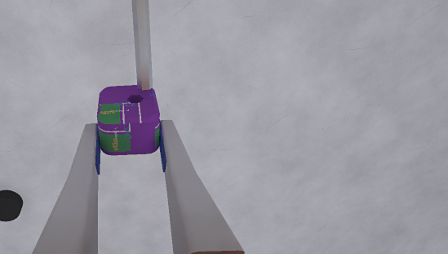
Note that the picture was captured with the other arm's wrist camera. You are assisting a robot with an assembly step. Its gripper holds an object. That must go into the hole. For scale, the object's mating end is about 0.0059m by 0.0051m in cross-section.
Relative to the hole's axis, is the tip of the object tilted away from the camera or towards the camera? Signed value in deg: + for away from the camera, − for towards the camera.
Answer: -12
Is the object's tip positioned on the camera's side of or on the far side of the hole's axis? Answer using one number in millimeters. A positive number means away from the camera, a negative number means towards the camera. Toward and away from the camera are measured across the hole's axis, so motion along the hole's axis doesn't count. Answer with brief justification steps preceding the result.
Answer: Tip at (145, 88), hole at (135, 98)
Gap along the axis ≈ 2.9 mm
Pushed straight in, it lands at (145, 95)
Its miss has a component of 3.2 px away from the camera
Scale that way ≈ 1.38 px/mm
Offset = 3.2 / 1.38 = 2.3 mm
Answer: +2.3
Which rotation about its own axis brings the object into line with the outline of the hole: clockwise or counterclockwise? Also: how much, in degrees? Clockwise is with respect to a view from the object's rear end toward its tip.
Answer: Hard to tell from this view: somewhere between 27° clockwise and 2° counterclockwise. I'd look again from closer, or from another side.
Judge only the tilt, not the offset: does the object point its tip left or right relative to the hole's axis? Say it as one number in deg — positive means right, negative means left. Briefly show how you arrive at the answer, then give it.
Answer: Tip at (145, 88)
30 mm back along its center line: (140, 7)
If it were straight, that would be at (144, 9)
The difference has a component of 3.4 px left
At about 2.97 px/mm, that's 3.4 / 2.97 = 1.1 mm
Its rear end leans asin(1.1 / 30) = 2° that way, so its tip points right
Answer: +2
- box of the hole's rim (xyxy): [127, 94, 143, 102]
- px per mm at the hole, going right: 2.6
